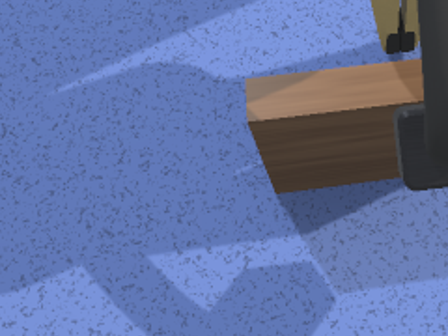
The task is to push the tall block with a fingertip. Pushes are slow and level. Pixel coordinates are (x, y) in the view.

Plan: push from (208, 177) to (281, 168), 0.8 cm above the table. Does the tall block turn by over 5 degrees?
No
